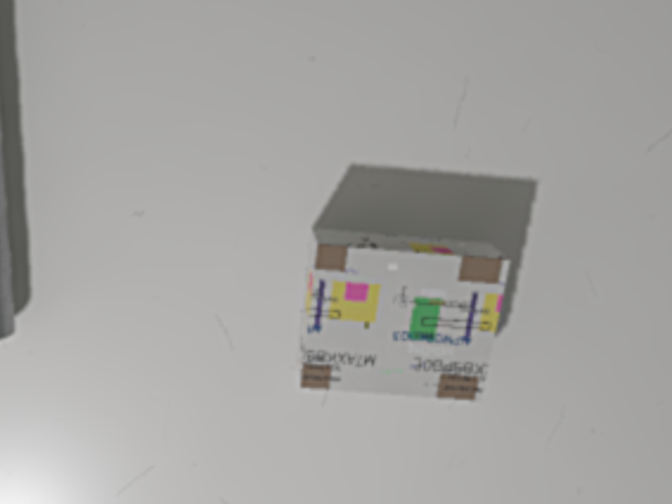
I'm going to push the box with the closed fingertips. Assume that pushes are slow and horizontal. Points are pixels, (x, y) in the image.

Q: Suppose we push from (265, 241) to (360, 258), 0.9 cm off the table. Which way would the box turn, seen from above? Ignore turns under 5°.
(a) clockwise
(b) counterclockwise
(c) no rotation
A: a

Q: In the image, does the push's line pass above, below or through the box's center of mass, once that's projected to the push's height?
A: Above it

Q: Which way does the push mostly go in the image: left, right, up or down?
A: right
